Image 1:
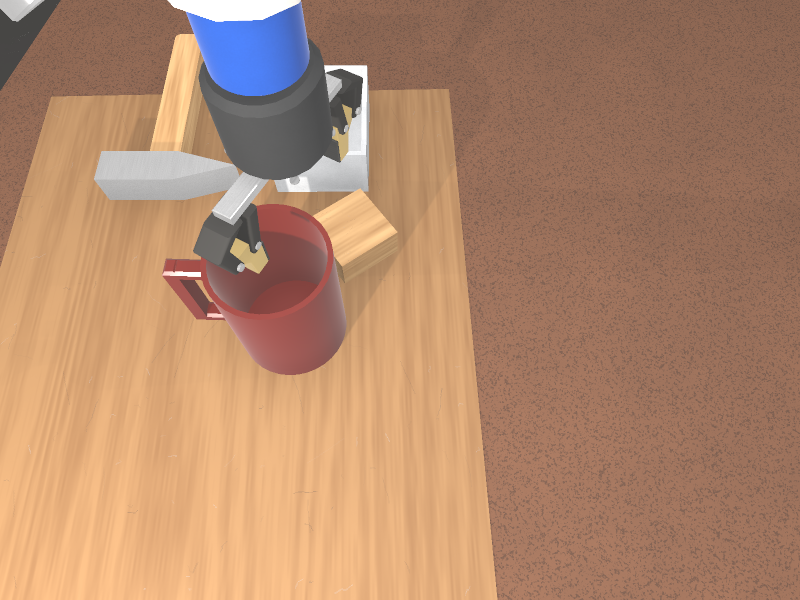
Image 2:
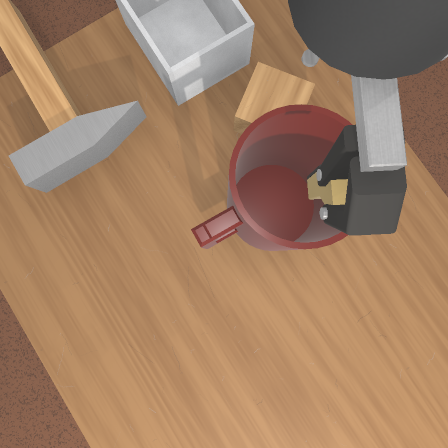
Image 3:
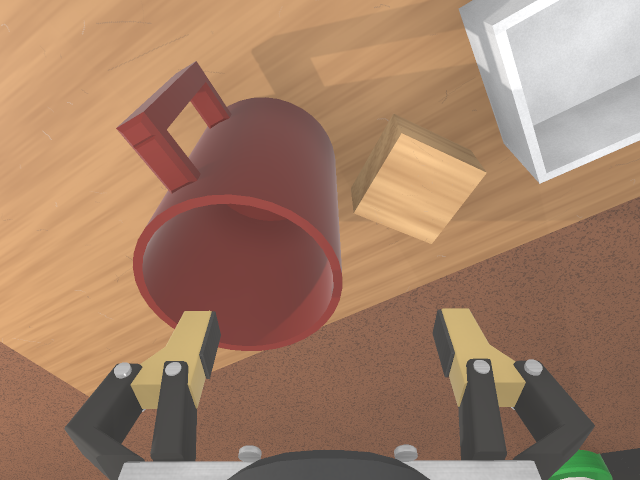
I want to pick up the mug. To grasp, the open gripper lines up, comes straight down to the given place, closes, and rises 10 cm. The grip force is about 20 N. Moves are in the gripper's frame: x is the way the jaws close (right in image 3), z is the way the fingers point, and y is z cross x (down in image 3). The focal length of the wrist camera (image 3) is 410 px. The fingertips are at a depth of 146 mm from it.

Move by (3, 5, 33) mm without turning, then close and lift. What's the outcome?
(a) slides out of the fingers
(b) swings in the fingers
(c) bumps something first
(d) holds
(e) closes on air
d

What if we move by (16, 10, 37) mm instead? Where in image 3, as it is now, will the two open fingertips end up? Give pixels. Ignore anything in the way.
(275, 275) and (449, 274)

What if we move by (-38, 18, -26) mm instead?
(97, 419) and (328, 418)

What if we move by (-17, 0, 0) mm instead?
(170, 323) and (386, 321)

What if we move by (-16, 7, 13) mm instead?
(188, 310) and (384, 309)

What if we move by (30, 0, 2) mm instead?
(301, 319) and (516, 317)

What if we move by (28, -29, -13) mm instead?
(288, 287) and (556, 285)

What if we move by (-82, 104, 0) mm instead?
(91, 464) and (242, 463)

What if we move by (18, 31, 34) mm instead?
(282, 313) and (447, 312)
